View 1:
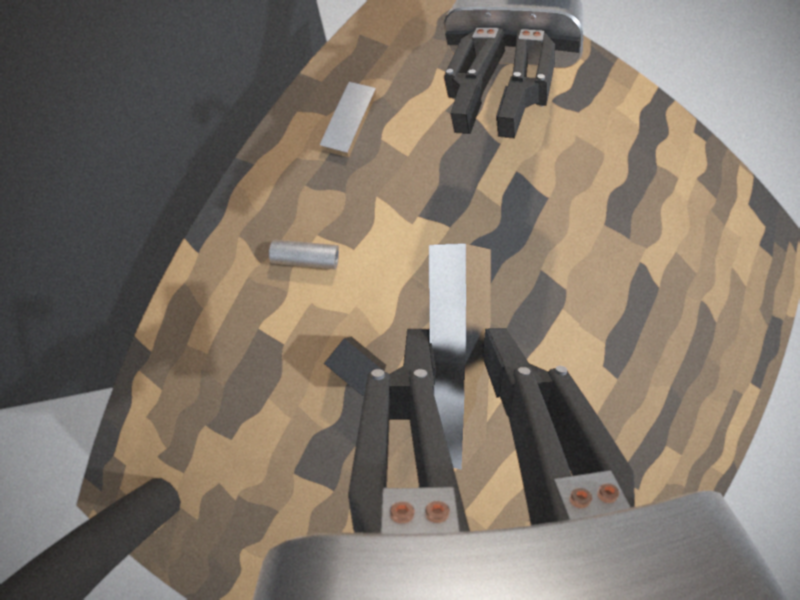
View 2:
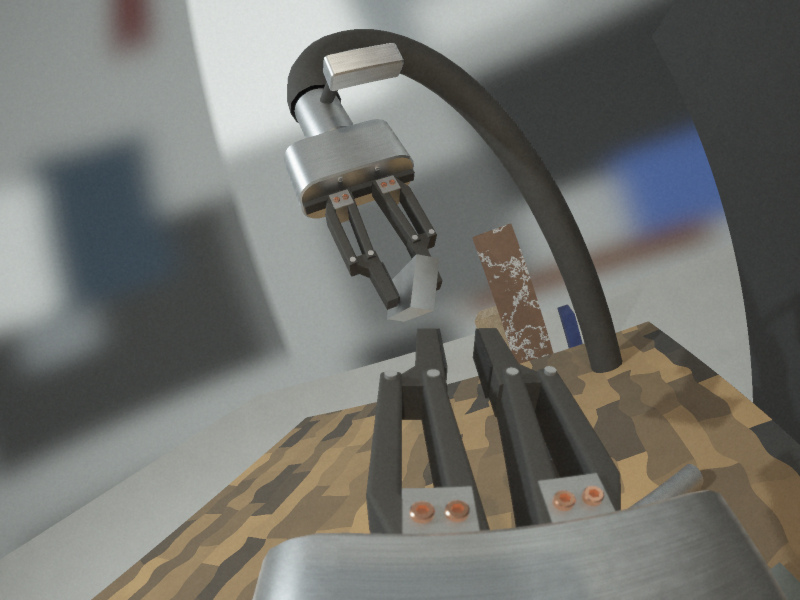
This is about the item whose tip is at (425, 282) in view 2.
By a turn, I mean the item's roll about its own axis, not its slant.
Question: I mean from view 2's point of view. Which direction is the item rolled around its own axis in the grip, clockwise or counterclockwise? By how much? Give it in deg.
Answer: 29 degrees clockwise

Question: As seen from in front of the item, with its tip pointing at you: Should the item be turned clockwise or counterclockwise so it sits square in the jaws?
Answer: counterclockwise

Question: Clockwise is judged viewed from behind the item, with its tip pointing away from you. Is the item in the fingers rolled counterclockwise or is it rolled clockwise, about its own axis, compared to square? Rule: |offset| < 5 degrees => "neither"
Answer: counterclockwise
